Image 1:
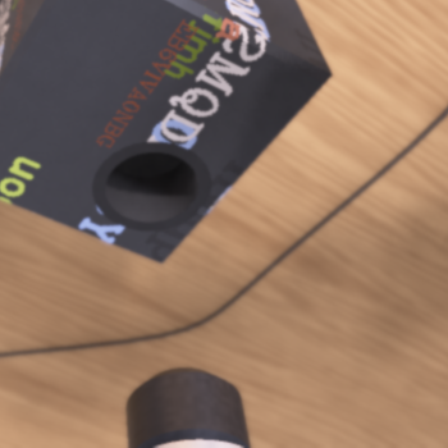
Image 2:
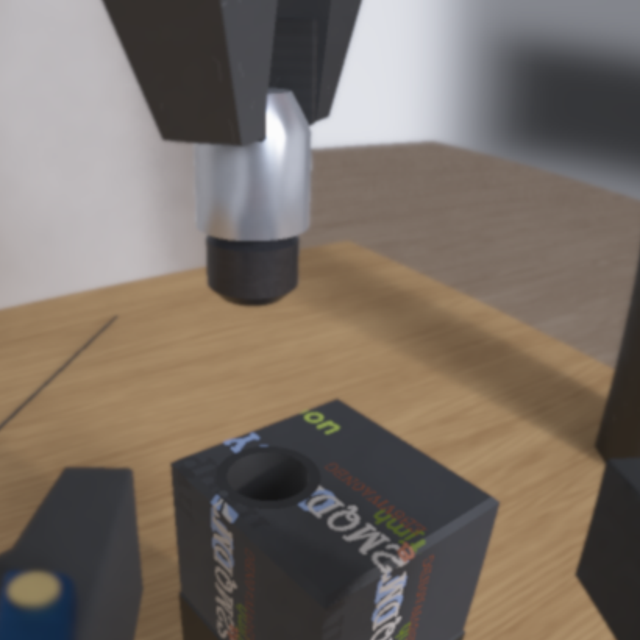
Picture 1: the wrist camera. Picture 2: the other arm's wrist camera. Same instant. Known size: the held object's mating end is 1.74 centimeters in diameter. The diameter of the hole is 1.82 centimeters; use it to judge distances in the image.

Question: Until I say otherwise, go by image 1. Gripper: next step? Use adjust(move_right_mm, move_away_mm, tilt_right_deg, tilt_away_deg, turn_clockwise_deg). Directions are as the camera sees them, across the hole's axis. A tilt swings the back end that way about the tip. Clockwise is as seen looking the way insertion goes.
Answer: adjust(-1.2, -3.4, 0, 0, 0)
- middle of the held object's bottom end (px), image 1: (181,391)
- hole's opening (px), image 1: (151,188)
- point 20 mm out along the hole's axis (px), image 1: (160,264)
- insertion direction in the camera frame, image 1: [0.00, -0.61, 0.79]
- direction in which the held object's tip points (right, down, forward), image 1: [0.00, -0.61, 0.79]
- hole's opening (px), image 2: (268,475)
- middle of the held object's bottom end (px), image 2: (252,294)
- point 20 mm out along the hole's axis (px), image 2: (269,397)
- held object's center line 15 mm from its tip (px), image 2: (252,218)
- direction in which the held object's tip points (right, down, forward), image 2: [0.01, 0.88, 0.48]
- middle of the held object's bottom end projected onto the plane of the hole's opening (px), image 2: (252,476)
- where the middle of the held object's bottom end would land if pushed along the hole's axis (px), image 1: (159,200)
